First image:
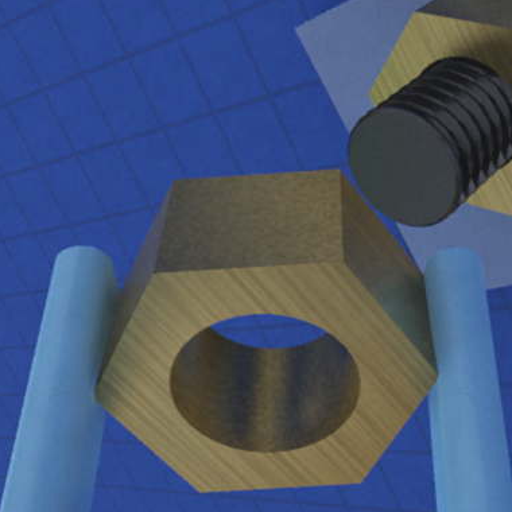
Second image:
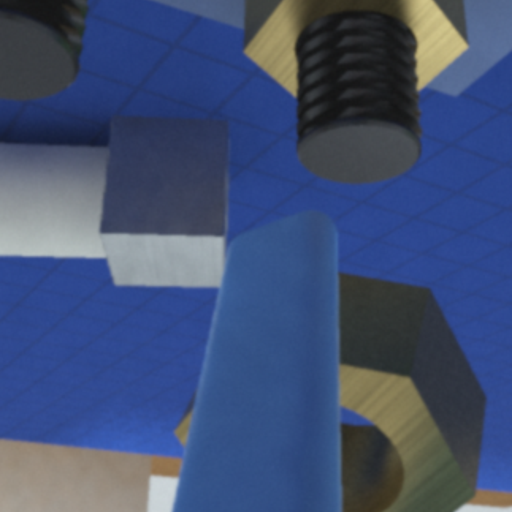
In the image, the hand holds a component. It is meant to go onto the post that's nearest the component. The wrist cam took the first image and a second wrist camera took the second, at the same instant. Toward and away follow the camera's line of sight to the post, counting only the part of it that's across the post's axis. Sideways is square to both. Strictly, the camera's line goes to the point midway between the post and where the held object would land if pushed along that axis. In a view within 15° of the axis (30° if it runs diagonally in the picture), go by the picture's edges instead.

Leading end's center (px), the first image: (271, 285)
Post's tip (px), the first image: (400, 170)
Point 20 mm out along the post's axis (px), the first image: (336, 223)
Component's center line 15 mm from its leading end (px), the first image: (267, 357)
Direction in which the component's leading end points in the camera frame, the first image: [-0.02, -0.56, 0.83]
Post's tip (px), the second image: (359, 156)
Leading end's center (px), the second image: (349, 369)
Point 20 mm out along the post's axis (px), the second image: (363, 255)
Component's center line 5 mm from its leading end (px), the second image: (343, 390)
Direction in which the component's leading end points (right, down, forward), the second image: [0.22, -0.50, 0.84]
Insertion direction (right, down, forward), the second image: [-0.02, -0.89, 0.46]
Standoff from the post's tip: 40.8 mm
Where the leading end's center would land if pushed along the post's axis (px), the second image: (343, 152)
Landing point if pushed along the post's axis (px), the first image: (414, 165)
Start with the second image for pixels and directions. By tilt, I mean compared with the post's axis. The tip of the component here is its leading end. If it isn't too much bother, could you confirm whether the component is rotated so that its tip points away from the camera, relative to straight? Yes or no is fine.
Yes
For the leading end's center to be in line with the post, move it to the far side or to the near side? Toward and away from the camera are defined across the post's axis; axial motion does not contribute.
Far side
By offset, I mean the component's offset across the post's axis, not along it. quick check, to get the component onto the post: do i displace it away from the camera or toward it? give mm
away from the camera, 1.6 mm
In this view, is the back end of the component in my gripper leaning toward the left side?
Yes
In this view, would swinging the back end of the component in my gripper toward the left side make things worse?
Yes
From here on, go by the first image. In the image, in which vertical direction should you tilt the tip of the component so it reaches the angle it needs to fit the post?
Down
